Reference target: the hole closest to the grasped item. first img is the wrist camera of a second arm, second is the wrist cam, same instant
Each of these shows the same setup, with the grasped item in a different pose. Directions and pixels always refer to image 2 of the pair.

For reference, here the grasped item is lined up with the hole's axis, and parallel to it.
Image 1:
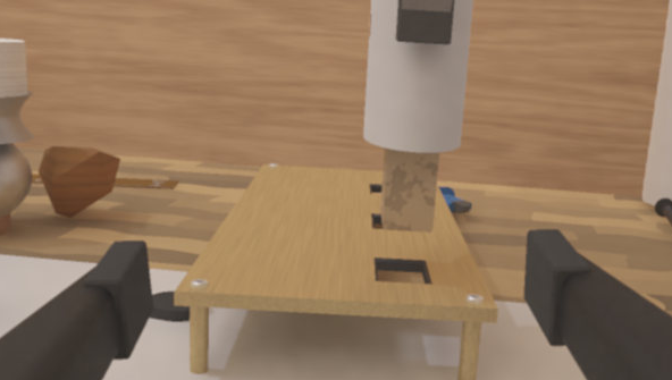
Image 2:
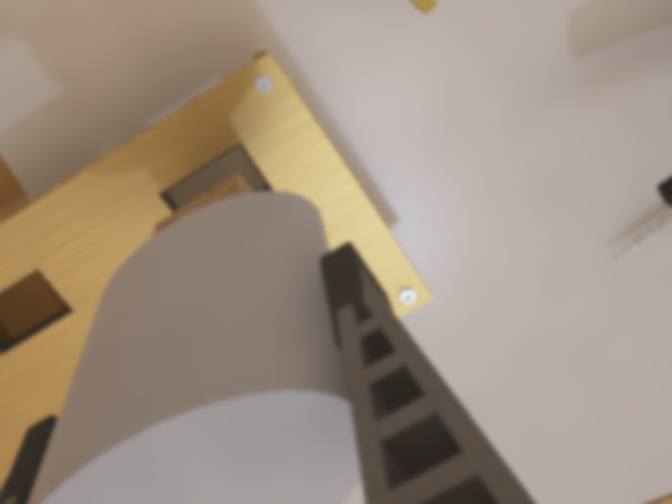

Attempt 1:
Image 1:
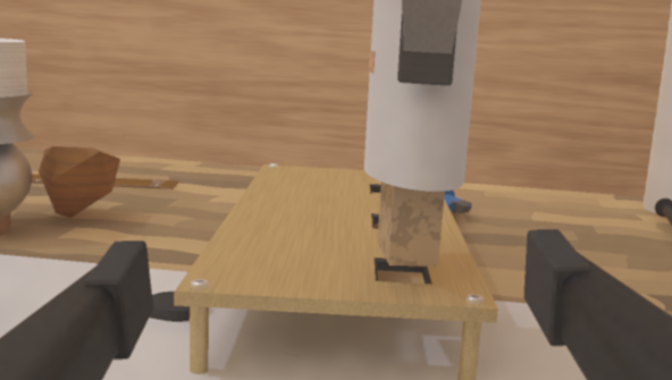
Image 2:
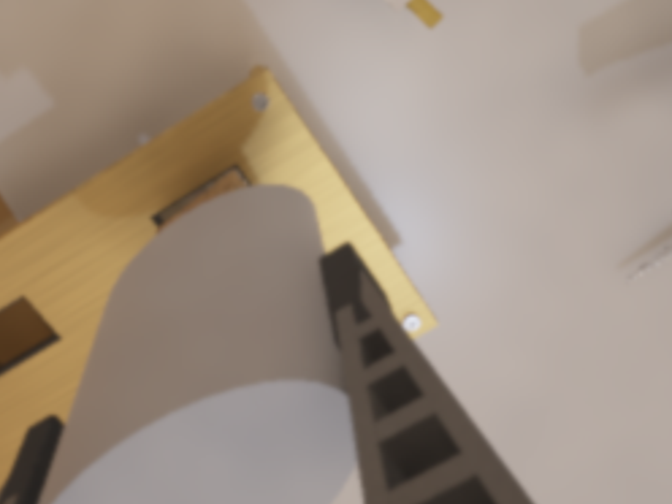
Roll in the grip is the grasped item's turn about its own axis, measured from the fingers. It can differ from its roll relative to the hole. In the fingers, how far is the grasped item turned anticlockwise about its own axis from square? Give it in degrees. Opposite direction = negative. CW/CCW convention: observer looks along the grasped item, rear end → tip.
6.4

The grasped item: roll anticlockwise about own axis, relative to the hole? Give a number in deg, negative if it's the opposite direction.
6.4

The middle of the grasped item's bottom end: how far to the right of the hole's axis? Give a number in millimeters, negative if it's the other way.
0.8

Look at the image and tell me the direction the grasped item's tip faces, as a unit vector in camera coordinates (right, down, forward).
[-0.04, -0.29, 0.96]
